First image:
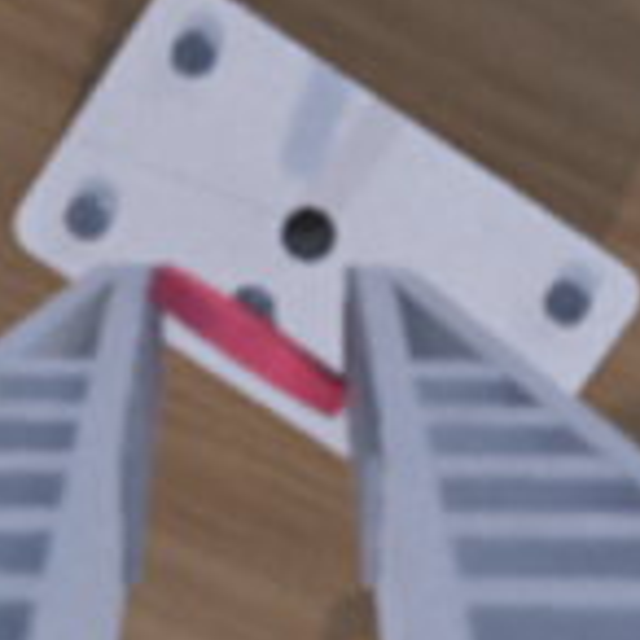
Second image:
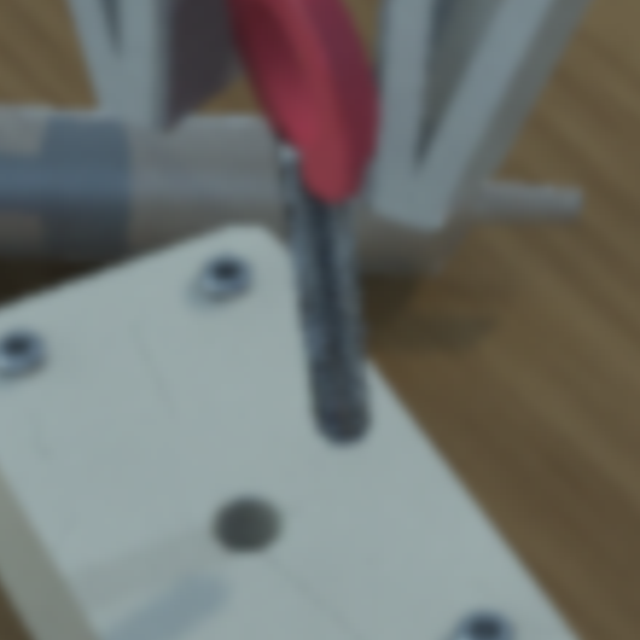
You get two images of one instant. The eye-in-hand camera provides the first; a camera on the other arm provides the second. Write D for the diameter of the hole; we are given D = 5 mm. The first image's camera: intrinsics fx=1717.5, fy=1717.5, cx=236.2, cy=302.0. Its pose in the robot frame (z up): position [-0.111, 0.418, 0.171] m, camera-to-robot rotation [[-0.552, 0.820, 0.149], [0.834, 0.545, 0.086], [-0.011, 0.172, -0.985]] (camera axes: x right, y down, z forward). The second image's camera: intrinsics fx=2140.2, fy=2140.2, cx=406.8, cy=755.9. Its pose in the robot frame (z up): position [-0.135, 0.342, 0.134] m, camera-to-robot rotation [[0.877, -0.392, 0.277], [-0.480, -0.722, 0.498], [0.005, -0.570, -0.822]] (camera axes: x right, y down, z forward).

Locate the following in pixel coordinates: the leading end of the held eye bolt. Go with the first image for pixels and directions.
(251, 307)
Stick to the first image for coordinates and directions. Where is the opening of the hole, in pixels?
(308, 234)
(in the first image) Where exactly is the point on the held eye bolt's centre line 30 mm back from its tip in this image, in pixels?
(250, 337)
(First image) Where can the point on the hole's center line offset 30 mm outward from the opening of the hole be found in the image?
(321, 291)
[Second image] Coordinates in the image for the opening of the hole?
(246, 524)
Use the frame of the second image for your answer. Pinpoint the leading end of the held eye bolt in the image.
(343, 425)
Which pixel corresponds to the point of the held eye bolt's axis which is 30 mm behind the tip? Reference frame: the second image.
(303, 87)
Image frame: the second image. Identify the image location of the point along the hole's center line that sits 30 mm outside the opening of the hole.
(217, 183)
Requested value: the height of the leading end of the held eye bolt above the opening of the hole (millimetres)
7 mm
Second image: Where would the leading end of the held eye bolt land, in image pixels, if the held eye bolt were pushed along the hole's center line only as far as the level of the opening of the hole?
(345, 499)
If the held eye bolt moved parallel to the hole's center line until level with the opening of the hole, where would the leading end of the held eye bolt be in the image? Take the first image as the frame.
(251, 292)
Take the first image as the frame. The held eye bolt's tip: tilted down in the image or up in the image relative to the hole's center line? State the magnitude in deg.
down, 6°
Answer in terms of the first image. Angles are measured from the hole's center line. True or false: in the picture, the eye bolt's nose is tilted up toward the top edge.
False
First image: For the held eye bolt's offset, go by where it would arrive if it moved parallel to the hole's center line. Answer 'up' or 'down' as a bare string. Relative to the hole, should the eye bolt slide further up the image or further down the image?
up
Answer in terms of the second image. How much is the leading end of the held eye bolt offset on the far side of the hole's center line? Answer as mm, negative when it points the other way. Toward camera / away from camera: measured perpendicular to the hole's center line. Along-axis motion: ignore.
2
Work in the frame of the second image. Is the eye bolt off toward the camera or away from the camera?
away from the camera
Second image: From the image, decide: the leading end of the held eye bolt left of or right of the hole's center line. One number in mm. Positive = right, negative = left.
7
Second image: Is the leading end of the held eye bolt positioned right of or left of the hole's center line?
right
